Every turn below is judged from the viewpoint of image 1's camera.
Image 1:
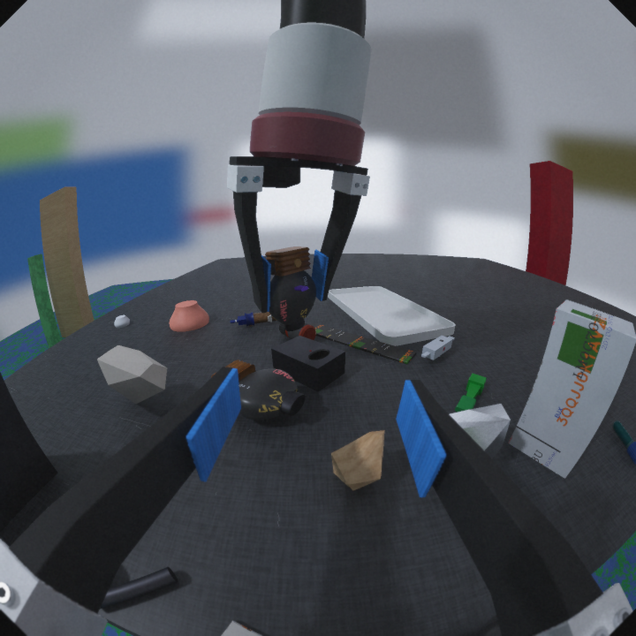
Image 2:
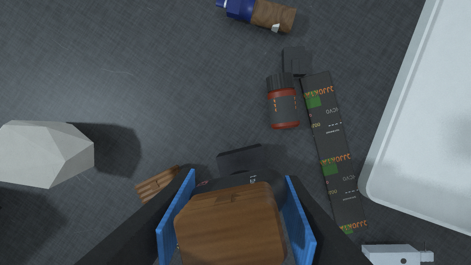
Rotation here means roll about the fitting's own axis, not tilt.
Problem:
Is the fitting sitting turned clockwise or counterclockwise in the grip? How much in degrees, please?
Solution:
Counterclockwise, 17°
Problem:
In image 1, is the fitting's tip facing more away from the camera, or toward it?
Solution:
Away
